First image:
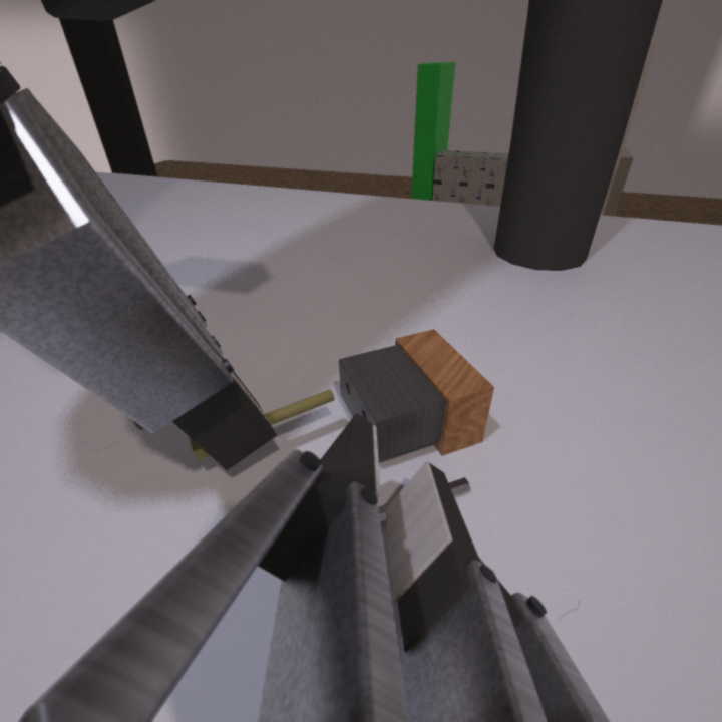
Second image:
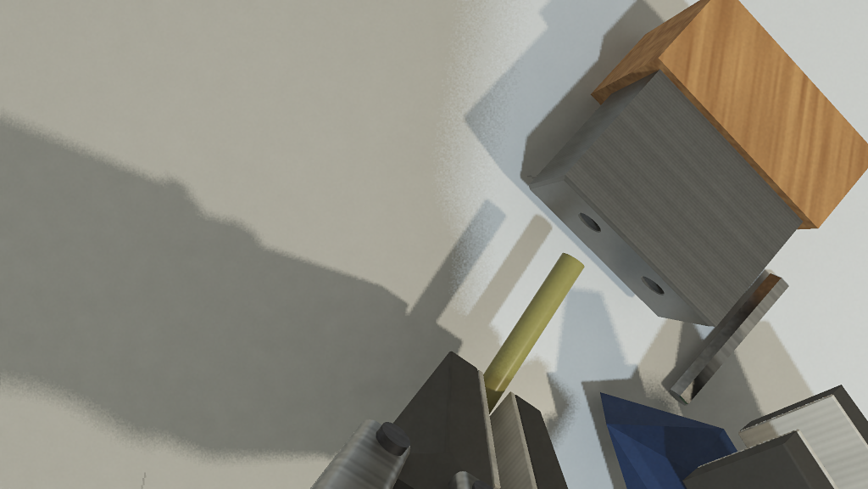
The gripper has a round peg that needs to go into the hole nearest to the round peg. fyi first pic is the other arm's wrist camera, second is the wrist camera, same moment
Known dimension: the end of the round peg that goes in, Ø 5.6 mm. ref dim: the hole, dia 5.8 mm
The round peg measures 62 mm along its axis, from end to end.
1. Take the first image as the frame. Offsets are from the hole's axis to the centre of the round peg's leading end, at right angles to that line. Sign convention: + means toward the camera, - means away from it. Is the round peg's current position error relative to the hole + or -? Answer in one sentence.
The error is +.
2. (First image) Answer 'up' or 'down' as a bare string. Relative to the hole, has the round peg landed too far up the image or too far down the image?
down
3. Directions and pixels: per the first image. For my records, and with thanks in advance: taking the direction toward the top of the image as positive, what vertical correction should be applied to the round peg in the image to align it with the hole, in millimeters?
+0.8 mm
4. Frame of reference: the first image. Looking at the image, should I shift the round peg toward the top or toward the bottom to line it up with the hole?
Shift it toward the top of the image.
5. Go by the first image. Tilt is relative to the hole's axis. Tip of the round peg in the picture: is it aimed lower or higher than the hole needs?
higher
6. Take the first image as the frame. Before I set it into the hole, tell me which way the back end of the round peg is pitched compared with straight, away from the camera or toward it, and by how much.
Toward the camera by 6°
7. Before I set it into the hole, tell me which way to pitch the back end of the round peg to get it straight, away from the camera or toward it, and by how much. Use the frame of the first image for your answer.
Away from the camera by 6°
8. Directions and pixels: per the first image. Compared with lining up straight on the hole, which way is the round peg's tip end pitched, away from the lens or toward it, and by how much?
Away from the lens, 6°
